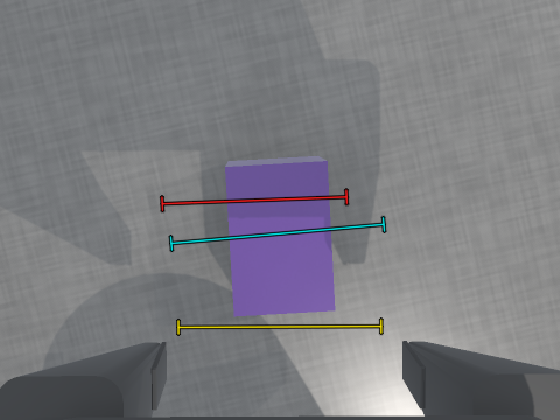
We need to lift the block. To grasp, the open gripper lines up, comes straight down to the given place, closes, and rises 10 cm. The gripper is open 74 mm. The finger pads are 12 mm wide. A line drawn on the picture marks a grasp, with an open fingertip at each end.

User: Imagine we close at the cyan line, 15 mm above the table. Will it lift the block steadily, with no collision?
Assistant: Yes
